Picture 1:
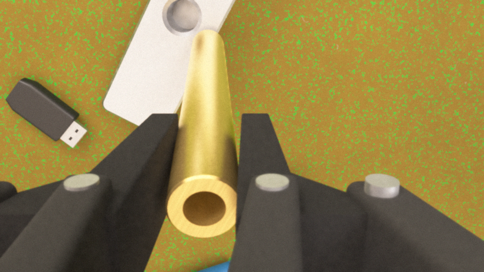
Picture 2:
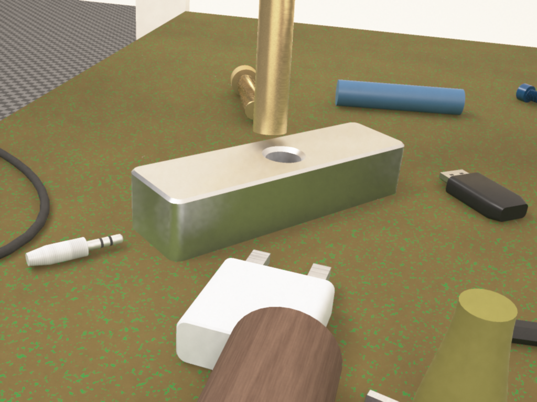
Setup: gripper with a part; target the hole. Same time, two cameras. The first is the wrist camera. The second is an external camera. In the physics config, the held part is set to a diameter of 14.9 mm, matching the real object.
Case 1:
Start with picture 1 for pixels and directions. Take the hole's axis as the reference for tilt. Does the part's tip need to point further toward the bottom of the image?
Yes
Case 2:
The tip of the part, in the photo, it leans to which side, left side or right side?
left
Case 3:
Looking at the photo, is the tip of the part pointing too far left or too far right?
It's pointing too far left.
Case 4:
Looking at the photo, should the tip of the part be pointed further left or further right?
It should be pointed further right.
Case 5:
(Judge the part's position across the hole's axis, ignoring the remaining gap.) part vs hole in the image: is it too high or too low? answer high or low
low
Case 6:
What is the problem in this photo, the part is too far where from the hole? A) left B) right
B
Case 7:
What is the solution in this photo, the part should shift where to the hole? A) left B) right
A
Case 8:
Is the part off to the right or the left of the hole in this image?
The right
